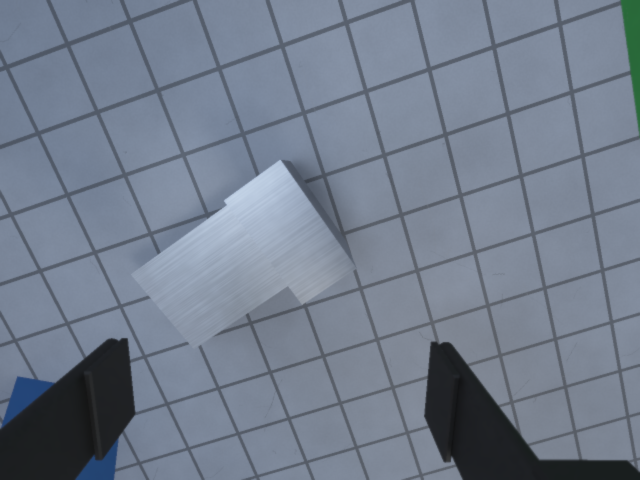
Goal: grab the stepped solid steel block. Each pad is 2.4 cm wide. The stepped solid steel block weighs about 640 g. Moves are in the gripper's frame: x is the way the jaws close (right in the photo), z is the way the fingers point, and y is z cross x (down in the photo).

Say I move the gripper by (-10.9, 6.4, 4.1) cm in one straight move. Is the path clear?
Yes
